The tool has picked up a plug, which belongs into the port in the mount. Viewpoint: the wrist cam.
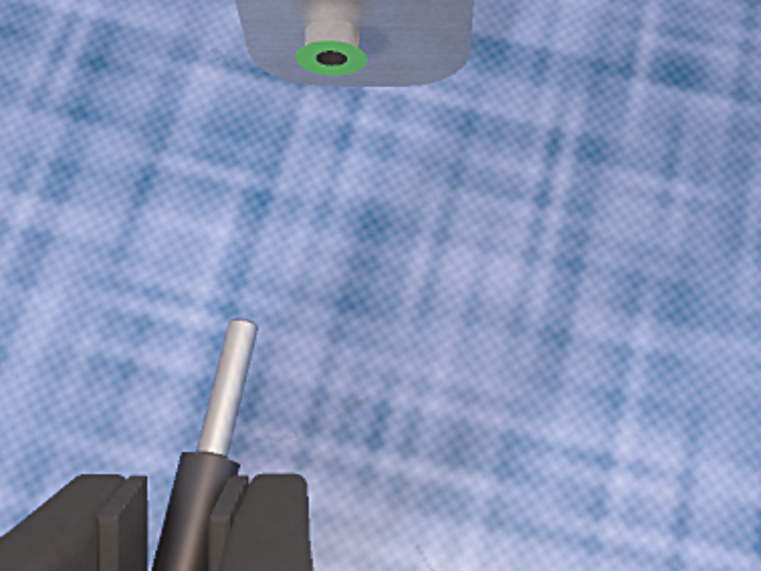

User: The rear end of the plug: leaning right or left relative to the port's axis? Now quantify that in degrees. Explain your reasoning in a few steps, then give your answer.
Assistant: Tip at x=244, y=321
30 mm back along its center line: x=186, y=559
If it were straight, that would be at x=227, y=562
The difference has a component of 42.0 px left
At about 8.5 px/mm, that's 42.0 / 8.5 = 4.9 mm
Its rear end leans asin(4.9 / 30) = 9° that way, so its tip points right
=> left, 9°

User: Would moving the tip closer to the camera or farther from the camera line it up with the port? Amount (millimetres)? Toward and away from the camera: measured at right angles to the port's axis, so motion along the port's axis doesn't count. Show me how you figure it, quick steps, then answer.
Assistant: Tip at x=244, y=321, port at x=331, y=58
Gap along the axis ≈ 38.1 mm
Pushed straight in, it lands at x=261, y=64
Its miss has a component of 10.9 px farther from the camera
Scale that way ≈ 3.39 px/mm
Offset = 10.9 / 3.39 = 3.2 mm
=> closer, 3.2 mm

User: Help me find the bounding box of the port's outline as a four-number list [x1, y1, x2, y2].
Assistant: [315, 50, 347, 66]

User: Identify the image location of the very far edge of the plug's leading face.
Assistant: x=244, y=323

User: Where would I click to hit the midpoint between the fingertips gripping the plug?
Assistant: x=189, y=558

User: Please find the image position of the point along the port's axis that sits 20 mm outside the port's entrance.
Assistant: x=326, y=187

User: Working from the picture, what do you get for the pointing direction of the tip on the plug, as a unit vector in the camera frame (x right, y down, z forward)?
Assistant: [0.16, -0.90, 0.41]

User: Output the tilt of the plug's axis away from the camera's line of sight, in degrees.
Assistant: 75°

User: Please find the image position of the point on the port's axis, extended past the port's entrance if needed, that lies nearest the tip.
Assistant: x=320, y=316
